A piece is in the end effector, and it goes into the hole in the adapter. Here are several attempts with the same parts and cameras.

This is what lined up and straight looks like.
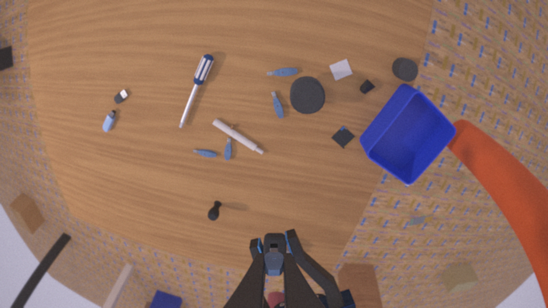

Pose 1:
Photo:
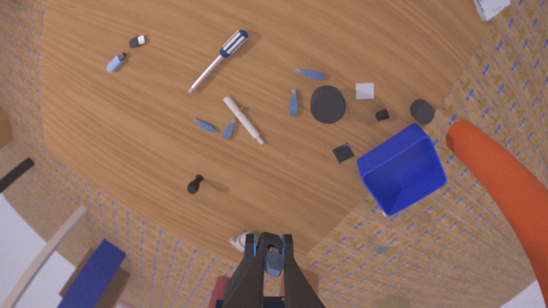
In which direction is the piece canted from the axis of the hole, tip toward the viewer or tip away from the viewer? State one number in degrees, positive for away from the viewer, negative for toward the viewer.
+6

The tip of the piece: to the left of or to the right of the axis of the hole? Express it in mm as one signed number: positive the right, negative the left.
+1.1

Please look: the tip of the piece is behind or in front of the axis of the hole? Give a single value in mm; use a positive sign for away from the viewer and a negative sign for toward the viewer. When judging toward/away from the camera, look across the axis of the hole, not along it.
-1.7
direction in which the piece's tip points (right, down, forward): [0.00, 0.11, 0.99]

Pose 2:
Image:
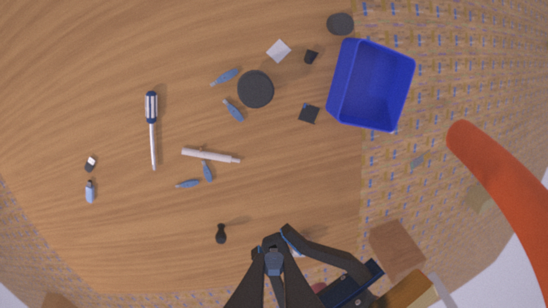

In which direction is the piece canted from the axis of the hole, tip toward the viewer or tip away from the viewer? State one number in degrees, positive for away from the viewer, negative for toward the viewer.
0

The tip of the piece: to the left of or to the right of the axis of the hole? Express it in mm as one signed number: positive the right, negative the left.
+0.7

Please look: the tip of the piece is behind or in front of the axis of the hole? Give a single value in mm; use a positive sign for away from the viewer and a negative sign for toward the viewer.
+0.9
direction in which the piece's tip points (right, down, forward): [0.00, 0.11, 0.99]

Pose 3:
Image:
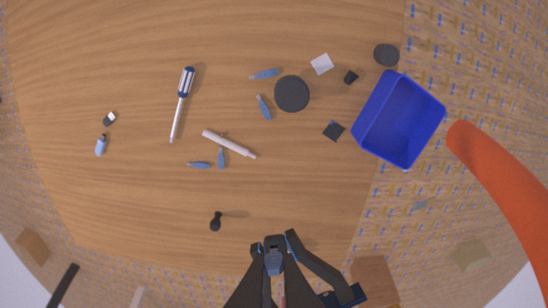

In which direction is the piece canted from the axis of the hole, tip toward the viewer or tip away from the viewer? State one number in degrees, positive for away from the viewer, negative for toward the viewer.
0

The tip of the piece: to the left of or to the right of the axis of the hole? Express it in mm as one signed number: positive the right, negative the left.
0.0

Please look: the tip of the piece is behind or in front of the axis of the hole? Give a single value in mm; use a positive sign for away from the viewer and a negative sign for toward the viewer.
0.0
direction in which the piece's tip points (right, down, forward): [0.00, 0.12, 0.99]

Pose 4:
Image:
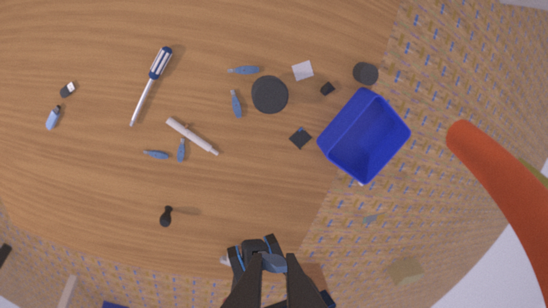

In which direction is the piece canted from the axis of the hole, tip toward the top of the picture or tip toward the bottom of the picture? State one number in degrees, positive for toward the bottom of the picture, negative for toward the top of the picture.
+5

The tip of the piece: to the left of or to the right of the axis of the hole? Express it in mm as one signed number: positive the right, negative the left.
+3.6

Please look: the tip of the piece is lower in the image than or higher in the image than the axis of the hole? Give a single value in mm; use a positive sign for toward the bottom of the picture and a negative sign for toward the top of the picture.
+0.5
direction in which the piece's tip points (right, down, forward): [-0.30, 0.19, 0.93]

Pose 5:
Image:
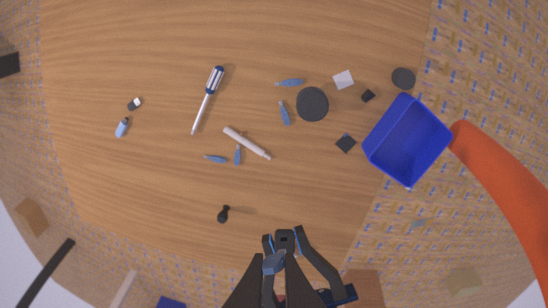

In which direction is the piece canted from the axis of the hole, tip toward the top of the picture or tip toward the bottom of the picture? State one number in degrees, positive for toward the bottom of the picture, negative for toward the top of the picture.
0

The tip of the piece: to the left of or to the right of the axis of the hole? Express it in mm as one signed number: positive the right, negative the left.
-1.7

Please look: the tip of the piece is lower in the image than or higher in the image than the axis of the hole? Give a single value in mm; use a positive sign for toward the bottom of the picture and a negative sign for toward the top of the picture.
+1.3
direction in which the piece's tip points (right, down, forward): [0.21, 0.13, 0.97]

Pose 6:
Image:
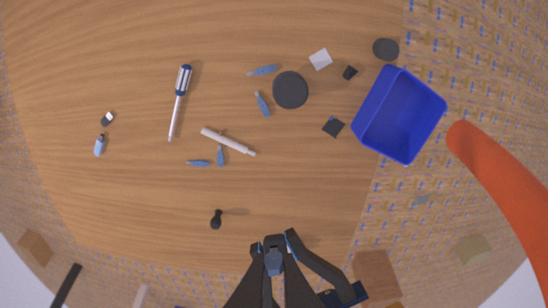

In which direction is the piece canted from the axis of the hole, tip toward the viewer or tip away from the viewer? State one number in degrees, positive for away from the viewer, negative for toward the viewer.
0

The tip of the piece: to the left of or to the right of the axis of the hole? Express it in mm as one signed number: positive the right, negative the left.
0.0

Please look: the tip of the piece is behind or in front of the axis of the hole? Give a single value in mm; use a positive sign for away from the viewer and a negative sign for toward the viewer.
0.0
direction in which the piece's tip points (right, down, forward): [0.00, 0.11, 0.99]
